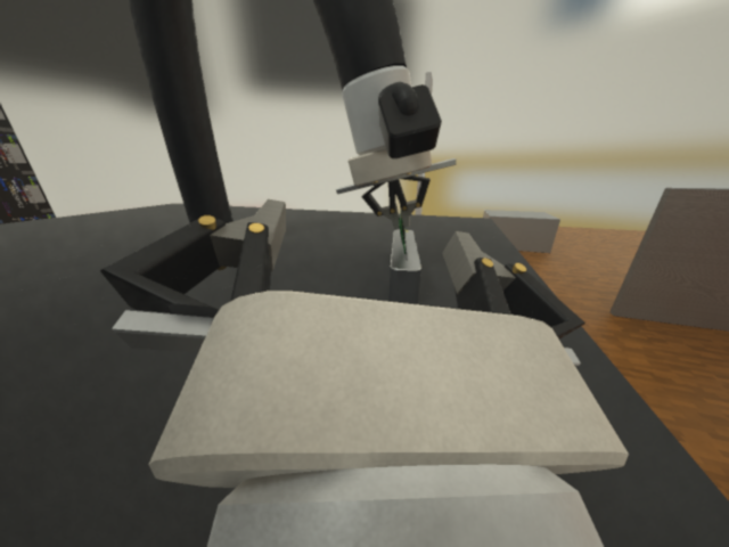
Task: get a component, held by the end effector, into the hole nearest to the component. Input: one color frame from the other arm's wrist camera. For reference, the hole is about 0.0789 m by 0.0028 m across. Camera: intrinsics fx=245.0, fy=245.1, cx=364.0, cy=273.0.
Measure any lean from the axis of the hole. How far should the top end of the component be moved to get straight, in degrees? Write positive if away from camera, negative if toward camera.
+6°

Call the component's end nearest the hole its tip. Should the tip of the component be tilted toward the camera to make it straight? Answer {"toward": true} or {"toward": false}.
{"toward": true}

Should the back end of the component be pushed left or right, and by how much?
Right, 13°

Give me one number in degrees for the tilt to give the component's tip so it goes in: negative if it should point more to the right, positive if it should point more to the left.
+13°

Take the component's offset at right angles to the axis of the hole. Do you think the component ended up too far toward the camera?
No

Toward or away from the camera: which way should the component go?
Toward the camera
